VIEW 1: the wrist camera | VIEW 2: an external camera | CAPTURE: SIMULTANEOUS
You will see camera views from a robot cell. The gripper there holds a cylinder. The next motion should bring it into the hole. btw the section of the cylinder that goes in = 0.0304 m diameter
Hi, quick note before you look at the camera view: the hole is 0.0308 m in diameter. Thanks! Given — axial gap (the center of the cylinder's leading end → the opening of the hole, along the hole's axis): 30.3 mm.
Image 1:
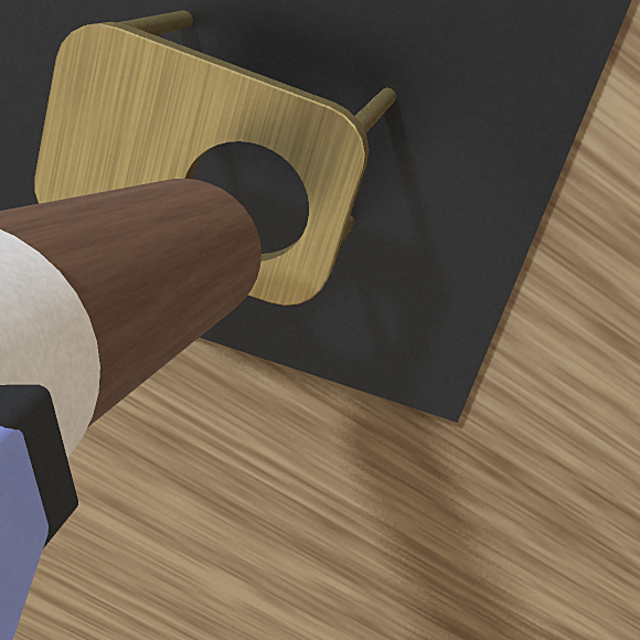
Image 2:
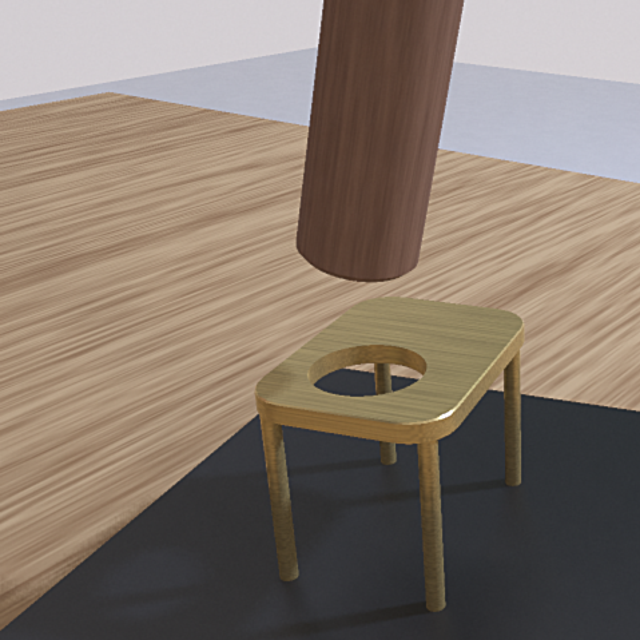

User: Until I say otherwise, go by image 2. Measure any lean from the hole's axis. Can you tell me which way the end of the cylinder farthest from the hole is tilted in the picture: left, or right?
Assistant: Right
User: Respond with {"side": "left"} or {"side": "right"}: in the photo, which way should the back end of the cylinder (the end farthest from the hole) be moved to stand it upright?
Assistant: {"side": "left"}
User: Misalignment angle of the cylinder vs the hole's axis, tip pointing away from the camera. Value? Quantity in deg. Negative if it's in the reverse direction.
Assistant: 6
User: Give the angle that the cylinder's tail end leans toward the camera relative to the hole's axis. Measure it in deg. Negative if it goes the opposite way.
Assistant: 6
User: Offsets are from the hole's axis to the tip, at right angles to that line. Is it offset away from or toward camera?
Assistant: Away
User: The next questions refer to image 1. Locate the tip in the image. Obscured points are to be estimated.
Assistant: [189, 250]
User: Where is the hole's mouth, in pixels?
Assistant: [245, 203]
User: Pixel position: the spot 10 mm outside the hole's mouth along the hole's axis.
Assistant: [231, 216]
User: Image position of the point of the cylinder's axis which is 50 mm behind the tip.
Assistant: [76, 302]
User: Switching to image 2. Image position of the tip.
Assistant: [357, 257]
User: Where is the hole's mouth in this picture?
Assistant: [367, 369]
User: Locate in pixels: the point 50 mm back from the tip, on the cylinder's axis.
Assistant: [385, 63]
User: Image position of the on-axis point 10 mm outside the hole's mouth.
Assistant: [365, 334]
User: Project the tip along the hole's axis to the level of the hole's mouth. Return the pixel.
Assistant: [365, 366]
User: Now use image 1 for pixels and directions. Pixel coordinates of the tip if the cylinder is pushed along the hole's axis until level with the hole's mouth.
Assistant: [238, 206]
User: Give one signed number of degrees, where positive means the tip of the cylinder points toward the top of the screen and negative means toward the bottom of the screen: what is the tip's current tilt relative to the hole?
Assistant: -12
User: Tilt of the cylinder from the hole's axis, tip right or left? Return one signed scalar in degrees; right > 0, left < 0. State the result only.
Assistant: -5
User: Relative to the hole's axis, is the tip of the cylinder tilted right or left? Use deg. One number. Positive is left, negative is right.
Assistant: 5
